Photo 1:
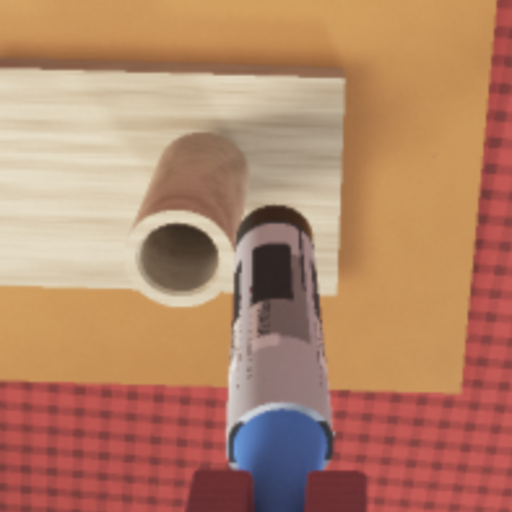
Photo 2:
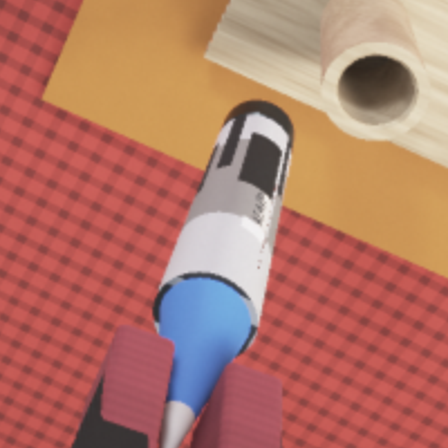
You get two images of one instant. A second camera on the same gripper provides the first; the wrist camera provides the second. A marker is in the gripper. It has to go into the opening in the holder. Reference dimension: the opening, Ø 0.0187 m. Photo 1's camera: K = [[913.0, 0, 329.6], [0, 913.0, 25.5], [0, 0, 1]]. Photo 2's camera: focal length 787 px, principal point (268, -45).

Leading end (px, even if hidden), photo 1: (274, 236)
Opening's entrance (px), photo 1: (178, 259)
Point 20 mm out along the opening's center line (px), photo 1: (163, 311)
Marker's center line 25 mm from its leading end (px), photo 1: (276, 305)
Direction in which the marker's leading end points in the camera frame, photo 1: [-0.07, -0.31, 0.95]
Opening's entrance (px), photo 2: (375, 92)
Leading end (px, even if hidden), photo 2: (259, 131)
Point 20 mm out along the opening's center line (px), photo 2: (382, 133)
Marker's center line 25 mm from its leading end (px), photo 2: (241, 190)
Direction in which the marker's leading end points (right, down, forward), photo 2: [0.12, -0.26, 0.96]
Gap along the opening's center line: 0.0135 m
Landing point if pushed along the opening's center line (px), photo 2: (262, 103)
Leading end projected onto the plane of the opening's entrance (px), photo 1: (278, 205)

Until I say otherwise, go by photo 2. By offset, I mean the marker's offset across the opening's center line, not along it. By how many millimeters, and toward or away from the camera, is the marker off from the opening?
2.9 mm away from the camera.

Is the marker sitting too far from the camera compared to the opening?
Yes

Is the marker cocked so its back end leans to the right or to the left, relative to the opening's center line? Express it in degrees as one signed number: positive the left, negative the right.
+4

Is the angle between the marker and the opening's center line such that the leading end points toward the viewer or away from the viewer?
Away

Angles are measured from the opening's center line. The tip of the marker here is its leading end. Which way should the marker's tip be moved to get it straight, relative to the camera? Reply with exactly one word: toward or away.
toward

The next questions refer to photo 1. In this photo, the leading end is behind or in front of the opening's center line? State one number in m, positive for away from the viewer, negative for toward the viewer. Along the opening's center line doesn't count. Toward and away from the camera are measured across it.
-0.0191
